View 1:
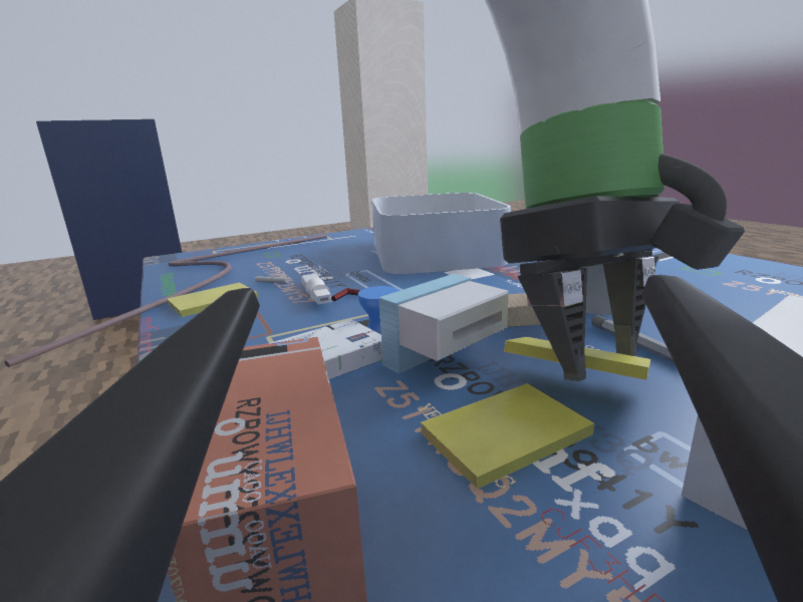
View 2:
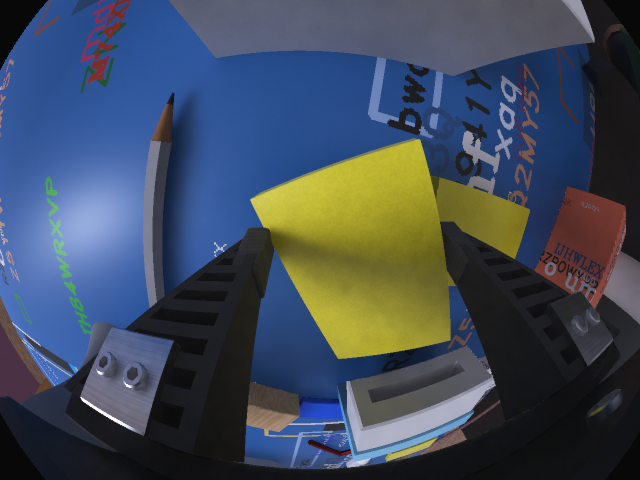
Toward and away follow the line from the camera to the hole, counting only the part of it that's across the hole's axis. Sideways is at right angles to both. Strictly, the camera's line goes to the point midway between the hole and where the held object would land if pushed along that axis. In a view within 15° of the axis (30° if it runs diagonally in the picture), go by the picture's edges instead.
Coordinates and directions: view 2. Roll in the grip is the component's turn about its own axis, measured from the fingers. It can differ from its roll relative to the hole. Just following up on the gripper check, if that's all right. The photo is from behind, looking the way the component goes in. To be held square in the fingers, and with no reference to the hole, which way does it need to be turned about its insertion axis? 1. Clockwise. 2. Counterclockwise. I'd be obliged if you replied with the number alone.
2

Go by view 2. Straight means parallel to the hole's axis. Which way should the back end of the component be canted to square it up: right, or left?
It should be canted right.

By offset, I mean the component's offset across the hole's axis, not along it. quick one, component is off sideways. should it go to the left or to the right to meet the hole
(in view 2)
to the right

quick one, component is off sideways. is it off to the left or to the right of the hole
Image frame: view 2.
to the left

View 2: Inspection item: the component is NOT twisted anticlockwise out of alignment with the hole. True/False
True

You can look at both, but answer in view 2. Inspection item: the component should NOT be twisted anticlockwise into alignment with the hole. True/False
False

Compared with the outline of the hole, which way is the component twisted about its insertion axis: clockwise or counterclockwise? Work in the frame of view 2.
It's twisted clockwise.

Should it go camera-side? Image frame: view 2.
Yes.

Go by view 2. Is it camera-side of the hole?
No.

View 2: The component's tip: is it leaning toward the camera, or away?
away
